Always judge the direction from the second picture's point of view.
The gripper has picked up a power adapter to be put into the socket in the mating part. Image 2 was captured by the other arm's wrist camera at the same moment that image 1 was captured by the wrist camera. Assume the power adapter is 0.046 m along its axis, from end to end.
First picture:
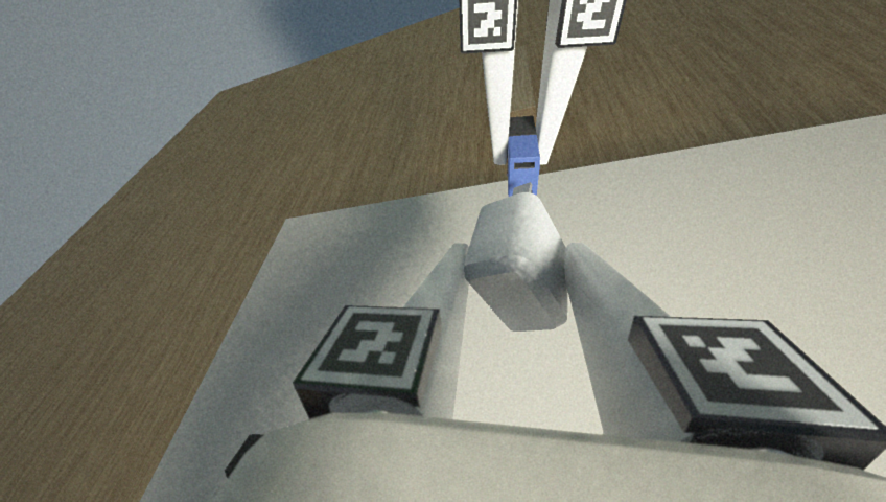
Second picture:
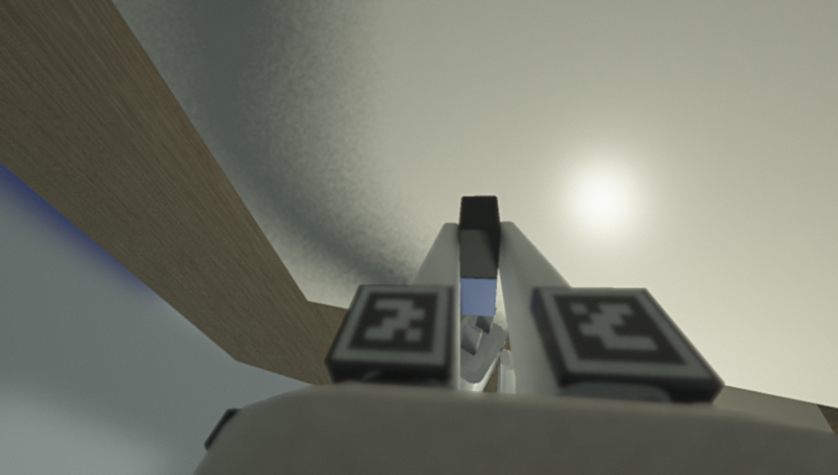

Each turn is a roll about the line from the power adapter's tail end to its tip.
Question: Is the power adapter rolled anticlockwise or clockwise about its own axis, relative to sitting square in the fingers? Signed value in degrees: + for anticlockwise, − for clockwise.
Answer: -27.6
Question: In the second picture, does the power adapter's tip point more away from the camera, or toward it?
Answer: toward
